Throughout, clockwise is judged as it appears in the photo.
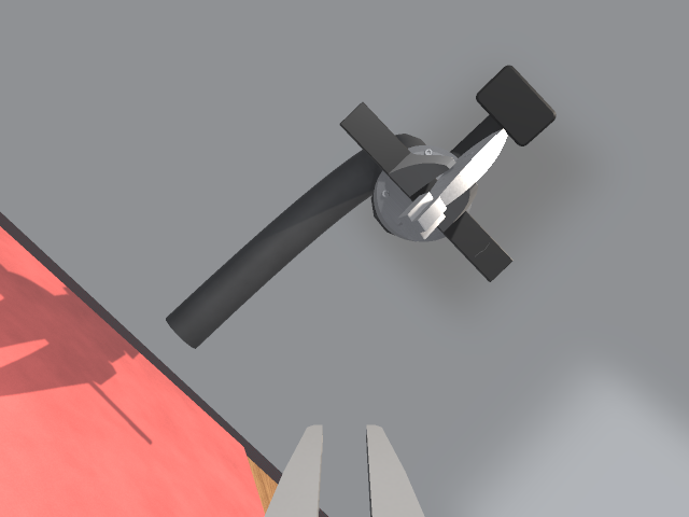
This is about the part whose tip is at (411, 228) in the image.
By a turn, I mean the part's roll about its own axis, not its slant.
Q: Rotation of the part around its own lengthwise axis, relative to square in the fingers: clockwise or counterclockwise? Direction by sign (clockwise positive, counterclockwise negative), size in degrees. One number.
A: 15

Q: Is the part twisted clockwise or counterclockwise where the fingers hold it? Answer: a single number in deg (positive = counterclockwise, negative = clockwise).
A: -15
